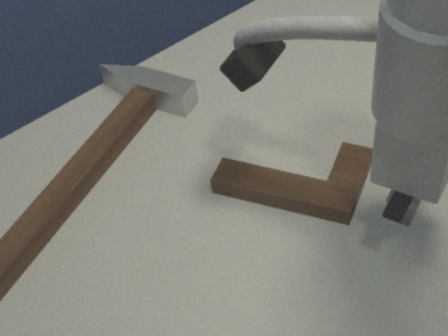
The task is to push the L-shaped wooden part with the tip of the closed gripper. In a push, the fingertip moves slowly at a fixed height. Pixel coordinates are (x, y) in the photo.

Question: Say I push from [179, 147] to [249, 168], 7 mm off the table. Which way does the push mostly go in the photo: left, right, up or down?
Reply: right

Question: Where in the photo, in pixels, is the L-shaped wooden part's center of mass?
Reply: [303, 184]

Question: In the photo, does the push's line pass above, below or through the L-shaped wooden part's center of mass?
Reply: Through it

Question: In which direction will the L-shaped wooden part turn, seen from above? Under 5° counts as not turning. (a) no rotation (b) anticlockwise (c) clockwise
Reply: a
